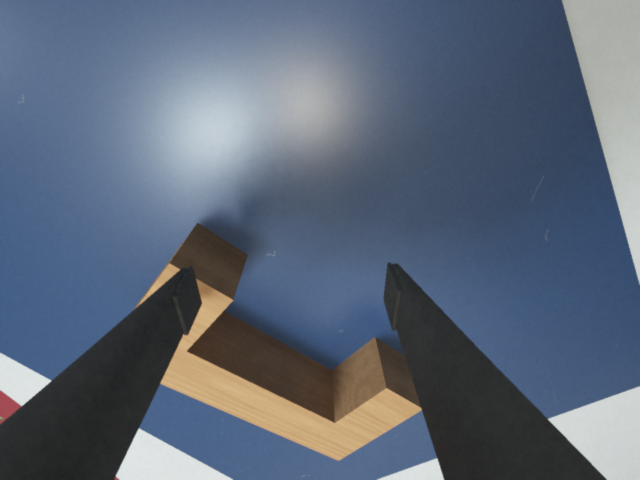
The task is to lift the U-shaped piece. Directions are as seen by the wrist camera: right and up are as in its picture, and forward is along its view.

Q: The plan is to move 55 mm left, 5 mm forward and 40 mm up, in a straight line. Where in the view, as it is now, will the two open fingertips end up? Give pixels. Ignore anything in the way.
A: [46, 170] and [227, 167]

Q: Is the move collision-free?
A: No

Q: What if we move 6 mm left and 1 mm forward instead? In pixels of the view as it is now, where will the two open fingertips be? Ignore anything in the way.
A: [182, 284] and [367, 280]

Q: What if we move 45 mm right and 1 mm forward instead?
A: [329, 284] and [513, 280]

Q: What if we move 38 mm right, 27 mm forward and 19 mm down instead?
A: [312, 321] and [462, 318]

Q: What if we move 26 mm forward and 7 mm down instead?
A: [221, 292] and [372, 289]
